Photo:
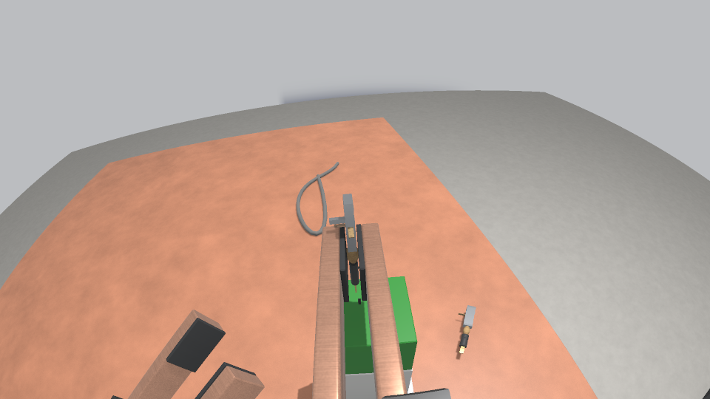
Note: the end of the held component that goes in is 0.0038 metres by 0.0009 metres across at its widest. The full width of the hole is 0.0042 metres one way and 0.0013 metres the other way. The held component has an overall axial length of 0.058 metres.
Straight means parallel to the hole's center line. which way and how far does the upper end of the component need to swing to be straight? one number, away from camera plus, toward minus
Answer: -2°
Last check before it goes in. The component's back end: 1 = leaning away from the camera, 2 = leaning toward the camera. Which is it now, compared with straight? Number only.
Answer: 1
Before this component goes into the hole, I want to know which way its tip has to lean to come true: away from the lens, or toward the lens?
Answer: Away from the lens
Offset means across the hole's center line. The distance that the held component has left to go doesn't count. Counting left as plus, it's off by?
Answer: 1.5 mm
